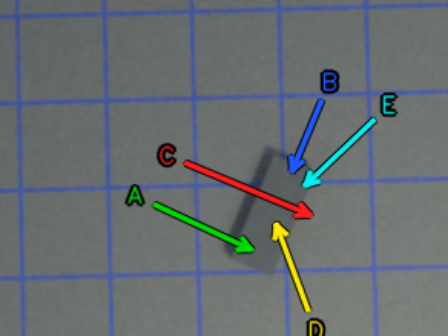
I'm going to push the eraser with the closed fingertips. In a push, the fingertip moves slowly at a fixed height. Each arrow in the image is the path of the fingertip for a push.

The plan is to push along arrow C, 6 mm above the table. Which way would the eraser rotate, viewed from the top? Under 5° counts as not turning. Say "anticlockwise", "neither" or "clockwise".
clockwise
